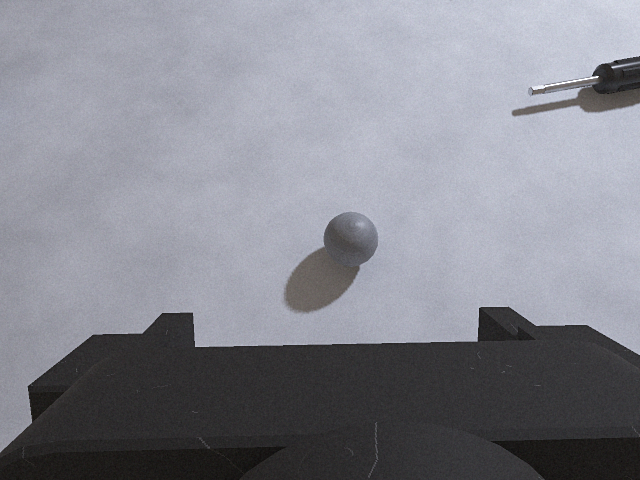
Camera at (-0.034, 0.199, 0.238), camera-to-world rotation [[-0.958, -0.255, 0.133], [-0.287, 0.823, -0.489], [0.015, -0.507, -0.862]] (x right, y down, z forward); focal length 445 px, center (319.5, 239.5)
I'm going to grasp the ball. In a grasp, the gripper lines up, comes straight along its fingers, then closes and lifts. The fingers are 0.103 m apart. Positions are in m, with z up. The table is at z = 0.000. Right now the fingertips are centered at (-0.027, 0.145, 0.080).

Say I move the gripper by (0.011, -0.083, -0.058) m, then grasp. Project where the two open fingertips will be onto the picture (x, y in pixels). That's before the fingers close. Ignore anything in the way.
(261, 228) and (440, 225)

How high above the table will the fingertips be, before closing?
0.022 m

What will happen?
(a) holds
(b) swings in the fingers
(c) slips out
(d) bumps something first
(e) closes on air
a
